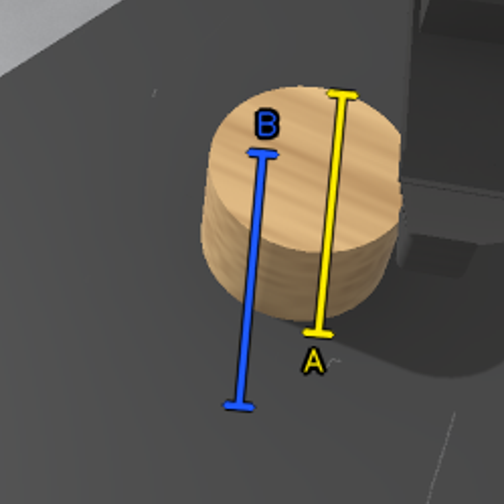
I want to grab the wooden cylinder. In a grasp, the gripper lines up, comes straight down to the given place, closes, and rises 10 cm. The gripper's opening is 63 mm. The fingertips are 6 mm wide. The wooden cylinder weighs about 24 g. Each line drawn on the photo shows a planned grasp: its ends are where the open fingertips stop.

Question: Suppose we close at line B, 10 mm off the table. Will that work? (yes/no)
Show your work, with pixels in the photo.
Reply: Open fingertips: (238, 406) and (262, 153)
Way in: a finger hits the wooden cylinder at (256, 100).
Answer: no
